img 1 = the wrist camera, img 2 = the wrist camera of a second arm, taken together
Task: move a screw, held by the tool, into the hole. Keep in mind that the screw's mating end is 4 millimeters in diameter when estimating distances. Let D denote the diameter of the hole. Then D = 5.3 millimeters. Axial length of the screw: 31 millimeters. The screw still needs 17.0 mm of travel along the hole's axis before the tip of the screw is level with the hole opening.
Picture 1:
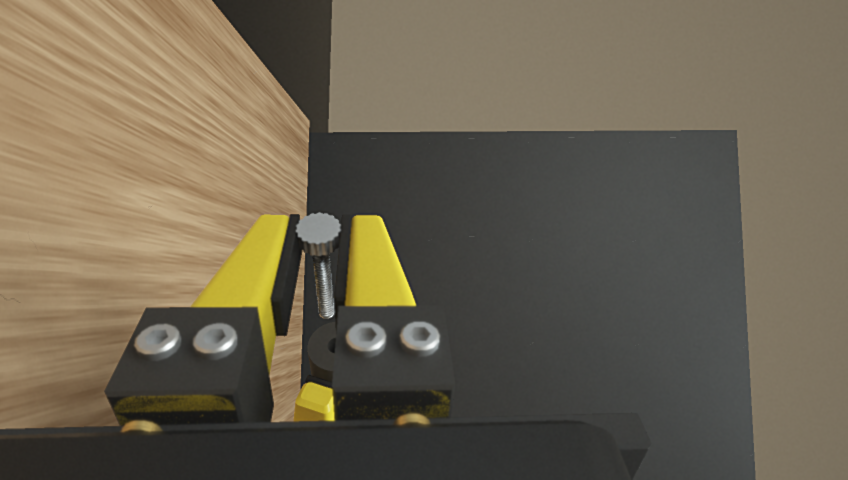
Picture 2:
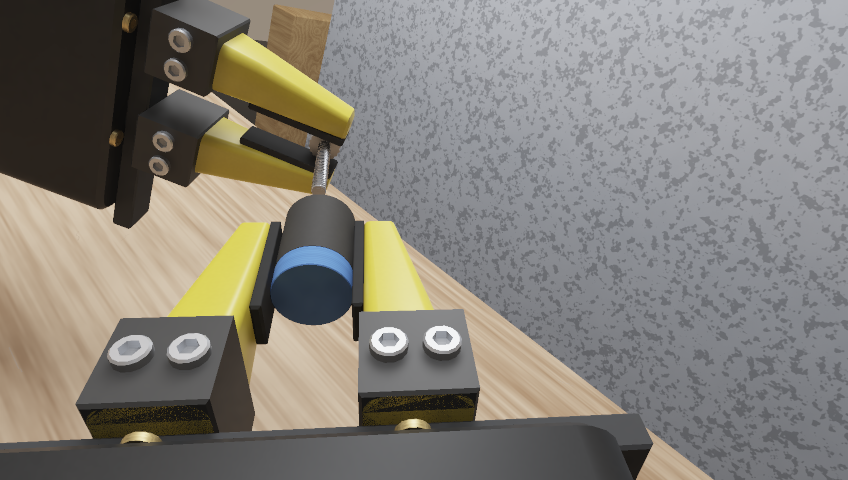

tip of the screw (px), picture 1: [326, 312]
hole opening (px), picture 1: [337, 345]
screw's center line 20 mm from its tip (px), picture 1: [321, 260]
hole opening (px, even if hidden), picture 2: [320, 223]
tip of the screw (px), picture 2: [318, 191]
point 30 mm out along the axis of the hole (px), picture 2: [328, 164]
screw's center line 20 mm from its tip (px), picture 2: [323, 156]
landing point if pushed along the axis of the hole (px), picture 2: [313, 228]
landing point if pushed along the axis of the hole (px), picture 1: [330, 349]

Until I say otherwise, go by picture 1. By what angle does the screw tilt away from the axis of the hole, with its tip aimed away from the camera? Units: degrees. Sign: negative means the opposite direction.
0

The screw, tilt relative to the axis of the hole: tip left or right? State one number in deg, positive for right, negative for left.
0

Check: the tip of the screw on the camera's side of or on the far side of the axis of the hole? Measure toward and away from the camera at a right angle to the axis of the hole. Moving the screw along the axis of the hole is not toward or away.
camera's side

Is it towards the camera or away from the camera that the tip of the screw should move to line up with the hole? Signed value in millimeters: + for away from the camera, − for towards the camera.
1.1
